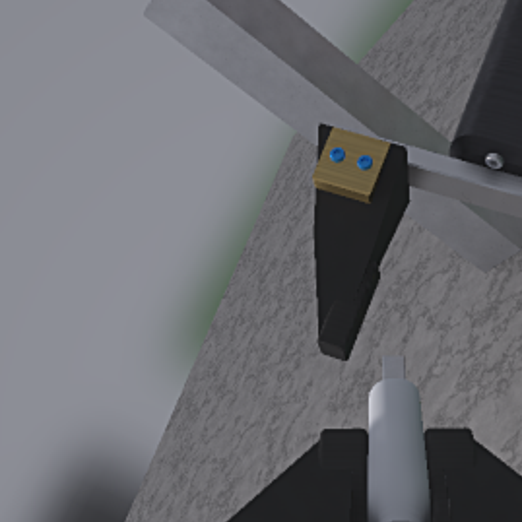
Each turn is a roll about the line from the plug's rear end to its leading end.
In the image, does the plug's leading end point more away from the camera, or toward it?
away
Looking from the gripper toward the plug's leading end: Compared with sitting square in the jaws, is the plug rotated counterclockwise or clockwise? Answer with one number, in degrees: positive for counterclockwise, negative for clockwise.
0
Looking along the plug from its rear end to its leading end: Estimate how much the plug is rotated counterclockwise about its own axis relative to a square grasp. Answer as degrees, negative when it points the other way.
0
